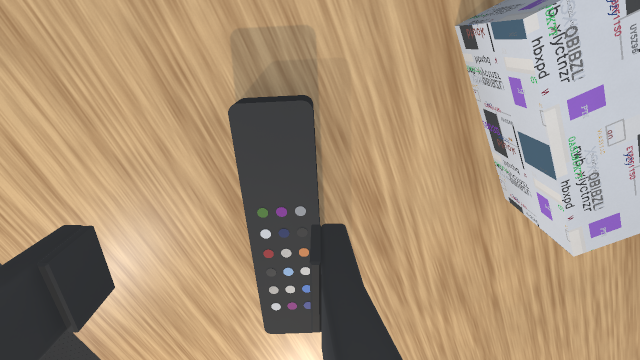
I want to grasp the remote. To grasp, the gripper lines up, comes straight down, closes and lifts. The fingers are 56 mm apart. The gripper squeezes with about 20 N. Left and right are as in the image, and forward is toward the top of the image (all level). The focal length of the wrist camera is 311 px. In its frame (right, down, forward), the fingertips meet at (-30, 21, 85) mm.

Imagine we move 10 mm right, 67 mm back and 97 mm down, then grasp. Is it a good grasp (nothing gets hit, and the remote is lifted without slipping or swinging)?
No.
